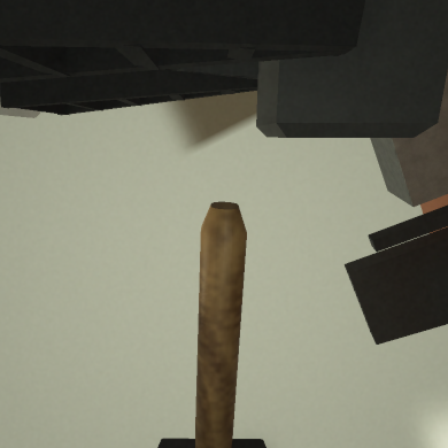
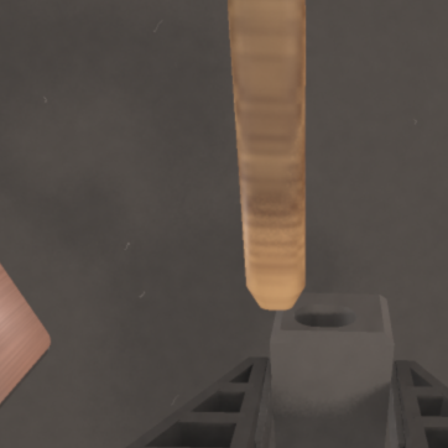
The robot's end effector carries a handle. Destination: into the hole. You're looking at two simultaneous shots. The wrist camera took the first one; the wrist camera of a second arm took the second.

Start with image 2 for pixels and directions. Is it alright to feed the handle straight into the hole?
Not yet. Tilt the handle's tail end 2° further from the camera, pivoting on its leading end. Shift the handle 9.8 mm to the right and 15.8 mm further from the camera. Then guide it straight in.
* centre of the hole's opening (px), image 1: [318, 137]
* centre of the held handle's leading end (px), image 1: [224, 205]
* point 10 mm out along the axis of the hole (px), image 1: [313, 195]
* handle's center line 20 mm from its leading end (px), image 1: [219, 316]
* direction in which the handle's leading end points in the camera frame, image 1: [0.04, -0.94, -0.33]
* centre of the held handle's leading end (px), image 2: [276, 304]
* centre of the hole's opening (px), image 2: [325, 315]
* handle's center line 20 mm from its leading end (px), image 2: [272, 195]
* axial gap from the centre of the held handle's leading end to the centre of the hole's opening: 10.3 mm
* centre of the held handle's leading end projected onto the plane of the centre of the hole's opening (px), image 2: [278, 352]
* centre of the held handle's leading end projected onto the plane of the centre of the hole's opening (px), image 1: [225, 137]
